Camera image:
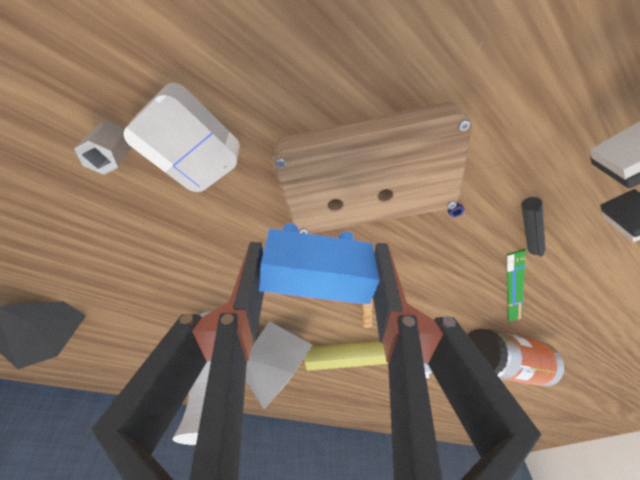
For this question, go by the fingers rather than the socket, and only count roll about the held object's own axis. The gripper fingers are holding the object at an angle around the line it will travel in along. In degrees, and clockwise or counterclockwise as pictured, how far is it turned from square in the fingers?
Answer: 10 degrees, clockwise

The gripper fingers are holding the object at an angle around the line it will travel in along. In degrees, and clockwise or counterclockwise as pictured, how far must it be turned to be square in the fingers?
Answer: 10 degrees, counterclockwise

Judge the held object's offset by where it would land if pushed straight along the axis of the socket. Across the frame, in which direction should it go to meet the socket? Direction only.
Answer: right

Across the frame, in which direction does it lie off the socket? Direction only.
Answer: left

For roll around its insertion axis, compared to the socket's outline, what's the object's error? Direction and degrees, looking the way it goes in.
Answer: Clockwise 22°

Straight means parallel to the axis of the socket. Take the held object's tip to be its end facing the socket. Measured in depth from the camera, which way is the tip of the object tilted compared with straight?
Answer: Away from the camera

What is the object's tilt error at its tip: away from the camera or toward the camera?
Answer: The tip is off by 9° away from the camera.

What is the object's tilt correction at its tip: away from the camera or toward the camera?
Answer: The tip needs 9° toward the camera.

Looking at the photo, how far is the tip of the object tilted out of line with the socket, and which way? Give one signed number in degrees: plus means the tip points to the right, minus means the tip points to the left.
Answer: 2°

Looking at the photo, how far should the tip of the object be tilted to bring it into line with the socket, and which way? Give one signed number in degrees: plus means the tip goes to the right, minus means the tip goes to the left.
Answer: -2°

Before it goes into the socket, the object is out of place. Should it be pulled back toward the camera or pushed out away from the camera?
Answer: Pushed out

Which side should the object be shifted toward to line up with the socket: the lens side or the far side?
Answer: the far side

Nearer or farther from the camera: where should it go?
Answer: farther
